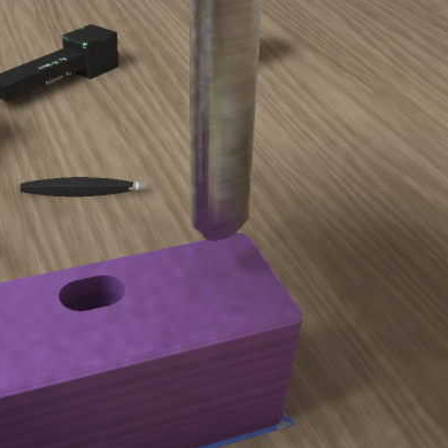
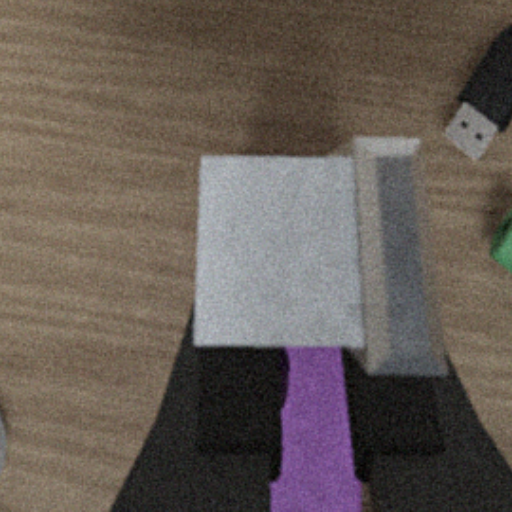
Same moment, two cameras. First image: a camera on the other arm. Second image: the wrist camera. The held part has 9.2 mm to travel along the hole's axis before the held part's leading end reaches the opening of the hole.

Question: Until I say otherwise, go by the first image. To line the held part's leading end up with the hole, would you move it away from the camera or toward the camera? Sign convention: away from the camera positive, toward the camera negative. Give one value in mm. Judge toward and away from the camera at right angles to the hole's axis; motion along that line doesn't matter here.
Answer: -11.0

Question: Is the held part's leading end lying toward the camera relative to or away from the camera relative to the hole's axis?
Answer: Away

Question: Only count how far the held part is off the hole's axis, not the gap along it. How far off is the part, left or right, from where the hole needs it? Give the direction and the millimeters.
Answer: 28.5 mm right

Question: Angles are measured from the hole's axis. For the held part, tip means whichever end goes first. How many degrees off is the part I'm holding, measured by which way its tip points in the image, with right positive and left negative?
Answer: 3°

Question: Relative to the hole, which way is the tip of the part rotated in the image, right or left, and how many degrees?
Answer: Right, 3 degrees

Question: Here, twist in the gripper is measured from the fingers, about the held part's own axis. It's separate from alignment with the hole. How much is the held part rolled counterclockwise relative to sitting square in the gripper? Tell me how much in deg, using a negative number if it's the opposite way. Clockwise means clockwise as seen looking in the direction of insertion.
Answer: 0

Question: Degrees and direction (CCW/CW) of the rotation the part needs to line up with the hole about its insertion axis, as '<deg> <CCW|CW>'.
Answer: 6 CW

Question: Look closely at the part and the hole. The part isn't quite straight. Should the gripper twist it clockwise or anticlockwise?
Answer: clockwise

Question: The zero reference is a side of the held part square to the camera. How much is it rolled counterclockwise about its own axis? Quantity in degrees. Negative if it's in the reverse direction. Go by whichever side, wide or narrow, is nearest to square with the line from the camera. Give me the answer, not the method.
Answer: +29
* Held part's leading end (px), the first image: (219, 231)
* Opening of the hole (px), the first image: (92, 292)
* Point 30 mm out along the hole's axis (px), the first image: (84, 180)
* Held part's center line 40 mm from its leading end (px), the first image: (223, 66)
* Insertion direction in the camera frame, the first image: [-0.04, 0.73, 0.68]
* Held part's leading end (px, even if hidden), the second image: (276, 222)
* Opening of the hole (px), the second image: (266, 376)
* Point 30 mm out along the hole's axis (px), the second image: (276, 401)
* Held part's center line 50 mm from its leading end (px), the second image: (289, 224)
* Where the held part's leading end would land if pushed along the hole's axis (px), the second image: (273, 223)
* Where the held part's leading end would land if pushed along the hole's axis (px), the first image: (216, 262)
